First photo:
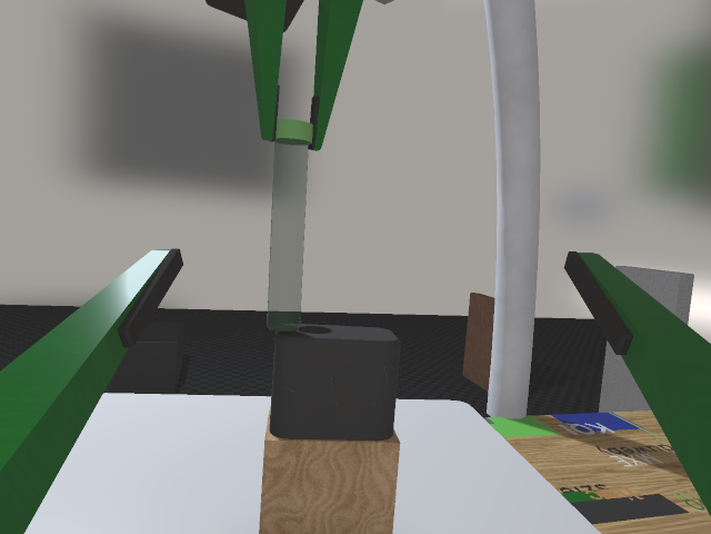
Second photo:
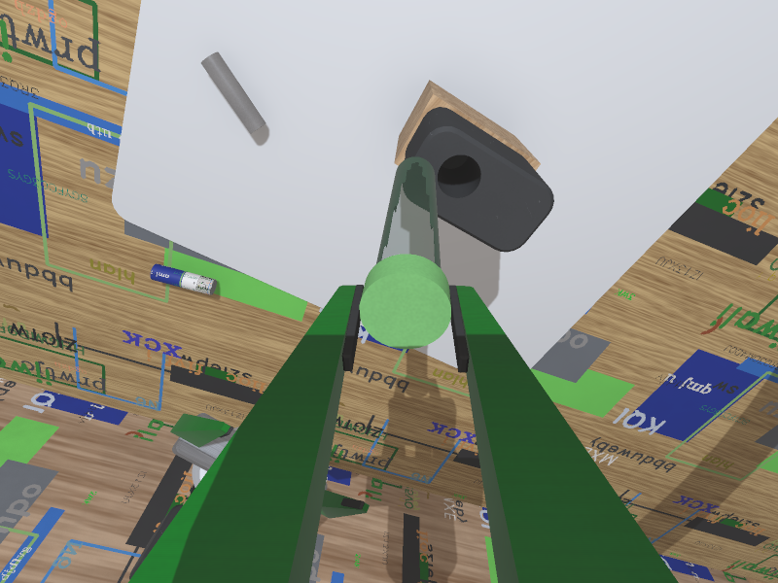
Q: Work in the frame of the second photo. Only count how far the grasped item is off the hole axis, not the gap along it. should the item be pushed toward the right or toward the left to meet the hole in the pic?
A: toward the right
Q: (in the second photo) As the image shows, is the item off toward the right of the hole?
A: No
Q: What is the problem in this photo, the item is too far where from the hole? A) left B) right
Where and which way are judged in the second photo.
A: A
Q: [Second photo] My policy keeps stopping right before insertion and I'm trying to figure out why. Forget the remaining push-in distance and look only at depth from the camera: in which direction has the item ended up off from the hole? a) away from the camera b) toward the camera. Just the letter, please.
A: b
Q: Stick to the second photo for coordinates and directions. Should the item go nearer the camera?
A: No
